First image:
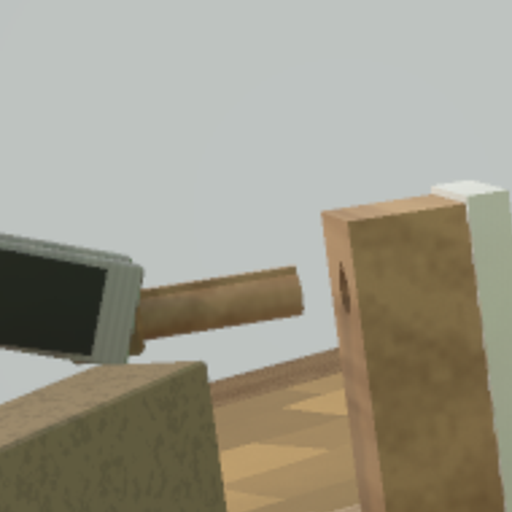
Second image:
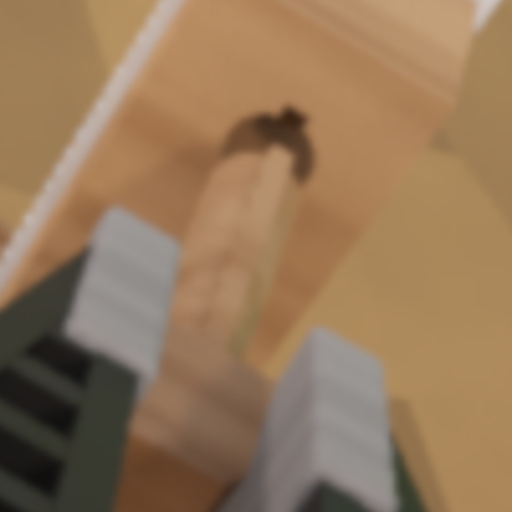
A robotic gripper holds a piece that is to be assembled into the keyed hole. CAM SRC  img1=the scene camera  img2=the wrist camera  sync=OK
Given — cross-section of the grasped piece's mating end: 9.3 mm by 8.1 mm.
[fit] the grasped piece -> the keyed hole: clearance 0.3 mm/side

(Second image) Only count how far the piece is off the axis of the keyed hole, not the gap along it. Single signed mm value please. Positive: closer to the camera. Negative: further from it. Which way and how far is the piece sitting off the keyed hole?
1

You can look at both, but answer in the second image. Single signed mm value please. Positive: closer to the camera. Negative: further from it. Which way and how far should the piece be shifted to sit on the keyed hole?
-1

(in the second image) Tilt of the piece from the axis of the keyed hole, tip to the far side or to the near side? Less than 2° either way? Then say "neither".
neither

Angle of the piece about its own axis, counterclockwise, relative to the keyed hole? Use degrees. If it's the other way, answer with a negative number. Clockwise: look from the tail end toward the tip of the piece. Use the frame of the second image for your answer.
0
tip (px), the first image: x=298, y=293
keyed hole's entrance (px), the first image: x=344, y=291
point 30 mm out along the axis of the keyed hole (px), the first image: x=185, y=317
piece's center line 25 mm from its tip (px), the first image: x=165, y=315
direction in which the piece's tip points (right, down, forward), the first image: [0.97, -0.15, 0.19]
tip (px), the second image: x=254, y=193
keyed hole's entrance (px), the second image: x=268, y=155
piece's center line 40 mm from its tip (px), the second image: x=152, y=462
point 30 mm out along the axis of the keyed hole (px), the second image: x=200, y=335
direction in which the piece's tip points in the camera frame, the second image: [0.17, -0.44, 0.88]
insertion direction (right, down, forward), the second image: [0.17, -0.44, 0.88]
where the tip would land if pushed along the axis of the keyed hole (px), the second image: x=271, y=146
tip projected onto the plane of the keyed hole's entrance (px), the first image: x=343, y=286
